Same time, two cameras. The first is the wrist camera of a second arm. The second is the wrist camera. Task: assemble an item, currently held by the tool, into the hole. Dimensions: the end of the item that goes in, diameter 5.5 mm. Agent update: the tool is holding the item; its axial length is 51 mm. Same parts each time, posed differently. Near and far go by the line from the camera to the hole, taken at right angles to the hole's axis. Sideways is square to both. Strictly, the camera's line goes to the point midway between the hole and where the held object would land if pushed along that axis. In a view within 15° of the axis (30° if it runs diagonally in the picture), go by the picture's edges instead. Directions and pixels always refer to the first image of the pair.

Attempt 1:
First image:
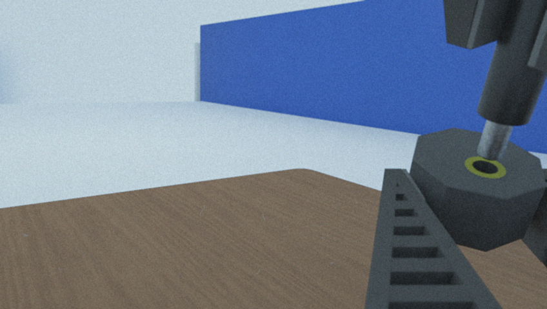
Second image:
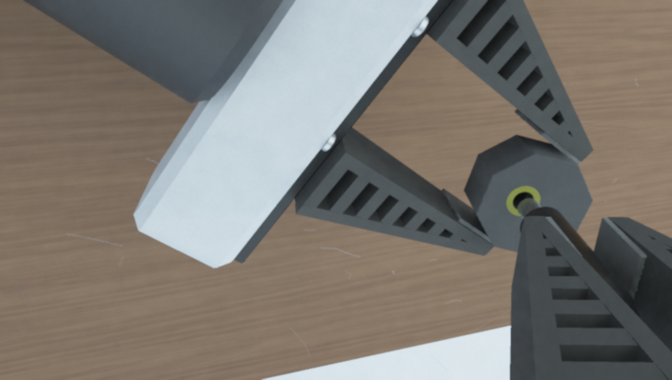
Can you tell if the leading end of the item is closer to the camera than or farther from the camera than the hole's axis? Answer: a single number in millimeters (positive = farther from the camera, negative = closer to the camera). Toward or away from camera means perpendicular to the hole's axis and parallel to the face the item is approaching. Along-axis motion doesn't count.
0.0

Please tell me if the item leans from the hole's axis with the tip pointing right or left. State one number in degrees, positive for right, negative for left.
0
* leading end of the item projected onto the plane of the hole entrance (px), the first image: (485, 167)
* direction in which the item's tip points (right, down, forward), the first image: [0.00, 0.84, 0.54]

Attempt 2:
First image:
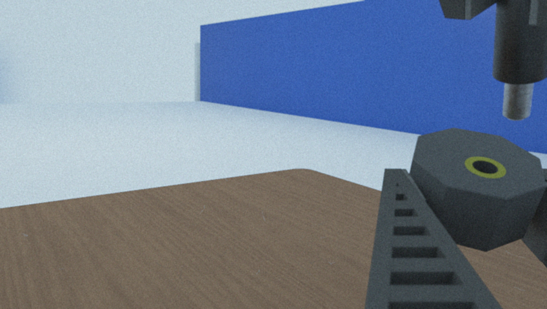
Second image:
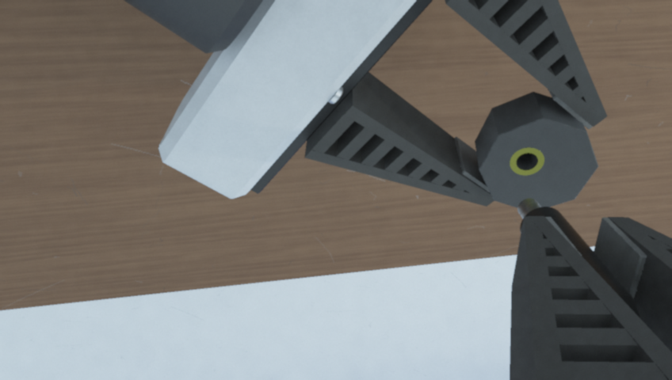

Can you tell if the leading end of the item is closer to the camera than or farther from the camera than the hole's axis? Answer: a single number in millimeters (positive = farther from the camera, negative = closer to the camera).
+6.2

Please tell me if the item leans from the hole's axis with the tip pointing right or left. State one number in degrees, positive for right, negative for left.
+11
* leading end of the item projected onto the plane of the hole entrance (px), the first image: (500, 158)
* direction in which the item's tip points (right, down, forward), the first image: [0.24, 0.80, 0.55]

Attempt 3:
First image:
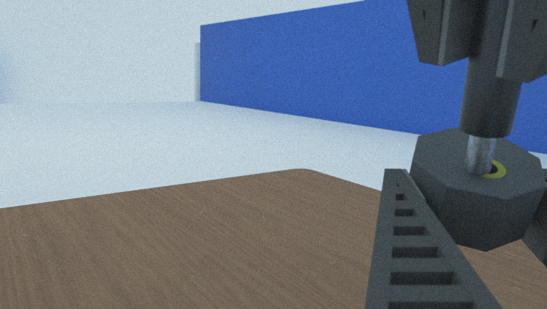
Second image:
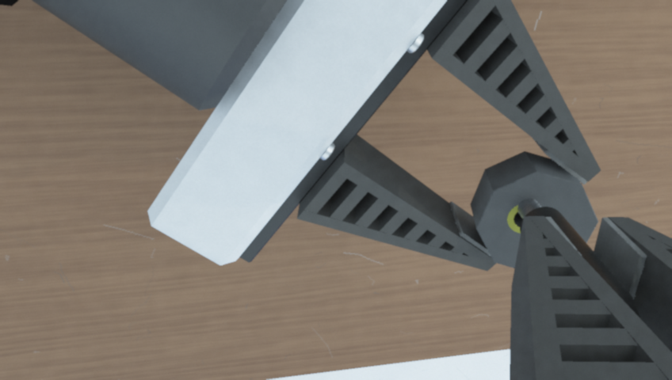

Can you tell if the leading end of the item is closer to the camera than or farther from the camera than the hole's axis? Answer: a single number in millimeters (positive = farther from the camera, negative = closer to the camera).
-3.6

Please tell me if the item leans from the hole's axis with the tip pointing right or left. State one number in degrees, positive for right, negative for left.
+6
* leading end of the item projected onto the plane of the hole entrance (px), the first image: (476, 172)
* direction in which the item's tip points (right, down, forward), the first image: [0.07, 0.89, 0.45]
